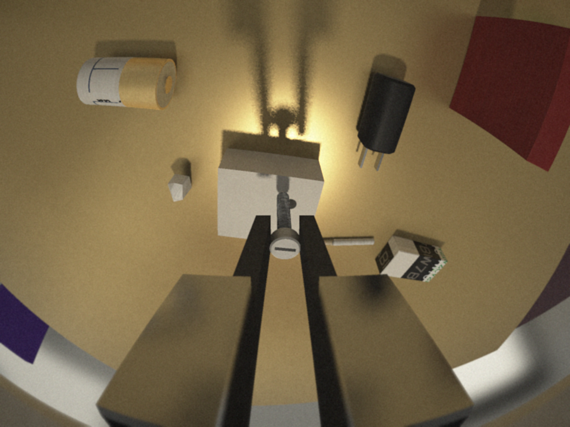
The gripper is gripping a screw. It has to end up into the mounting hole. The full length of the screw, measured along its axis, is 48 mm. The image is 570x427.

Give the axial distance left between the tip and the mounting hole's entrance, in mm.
5.2

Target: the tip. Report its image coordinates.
(282, 196)

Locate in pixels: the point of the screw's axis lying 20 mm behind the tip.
(283, 215)

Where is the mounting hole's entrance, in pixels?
(290, 204)

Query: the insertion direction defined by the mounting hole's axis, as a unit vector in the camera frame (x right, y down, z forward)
[-0.01, -0.61, 0.79]

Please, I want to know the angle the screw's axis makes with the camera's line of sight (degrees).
32.1

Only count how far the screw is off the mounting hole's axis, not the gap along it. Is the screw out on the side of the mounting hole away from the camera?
No

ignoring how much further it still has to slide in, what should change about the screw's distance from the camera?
make it farther

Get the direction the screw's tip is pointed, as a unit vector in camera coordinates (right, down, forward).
[-0.03, -0.58, 0.81]

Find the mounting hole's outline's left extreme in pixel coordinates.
(284, 204)

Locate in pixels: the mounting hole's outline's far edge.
(290, 209)

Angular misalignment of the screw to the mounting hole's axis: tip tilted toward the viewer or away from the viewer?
away

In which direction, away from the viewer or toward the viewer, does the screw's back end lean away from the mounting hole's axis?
toward

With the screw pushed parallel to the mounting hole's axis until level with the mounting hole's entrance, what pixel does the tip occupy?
(282, 192)
